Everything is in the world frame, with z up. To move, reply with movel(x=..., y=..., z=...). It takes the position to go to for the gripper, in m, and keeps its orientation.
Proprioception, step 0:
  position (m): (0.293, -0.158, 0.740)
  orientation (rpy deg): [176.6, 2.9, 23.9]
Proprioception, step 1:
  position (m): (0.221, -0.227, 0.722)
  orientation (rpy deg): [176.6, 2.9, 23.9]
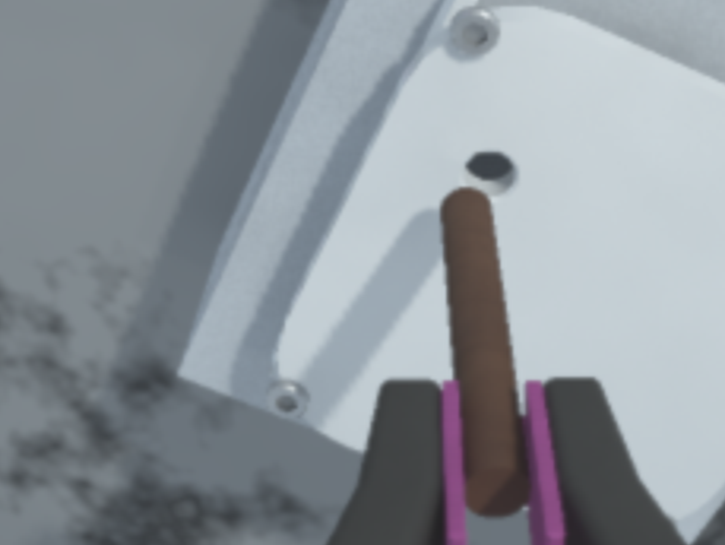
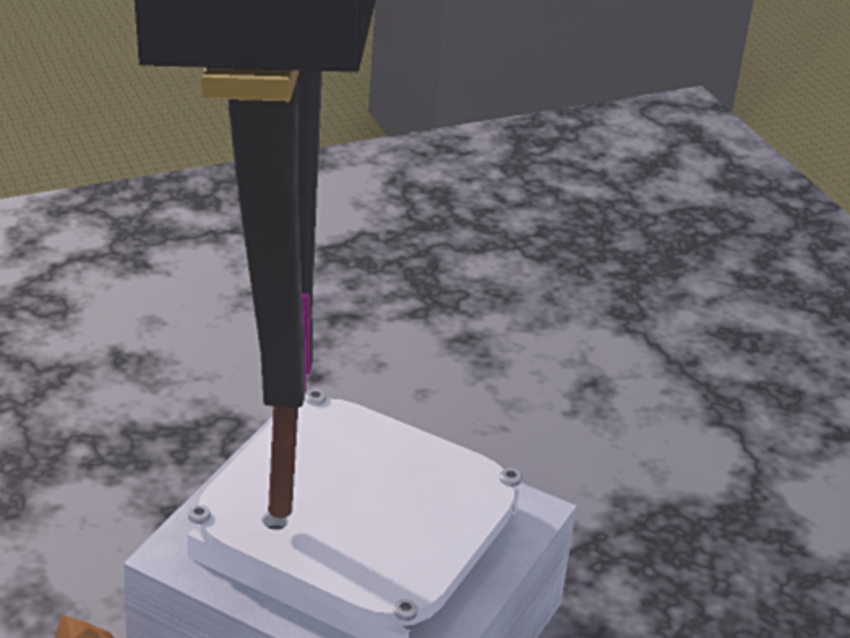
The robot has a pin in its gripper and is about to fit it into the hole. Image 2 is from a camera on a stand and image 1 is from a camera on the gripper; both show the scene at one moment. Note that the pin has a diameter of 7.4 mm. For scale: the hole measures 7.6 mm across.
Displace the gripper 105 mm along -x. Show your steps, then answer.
Now at (0.221, -0.227, 0.722)
Move by (-0.105, 0.000, 0.000)
x: 0.221 - 0.105 = 0.116
y: -0.227 + 0.000 = -0.227
z: 0.722 + 0.000 = 0.722
=> movel(x=0.116, y=-0.227, z=0.722)
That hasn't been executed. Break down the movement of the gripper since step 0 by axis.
(-0.072, -0.069, -0.018)
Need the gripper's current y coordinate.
-0.227 m
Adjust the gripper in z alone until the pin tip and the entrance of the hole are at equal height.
movel(x=0.221, y=-0.227, z=0.715)
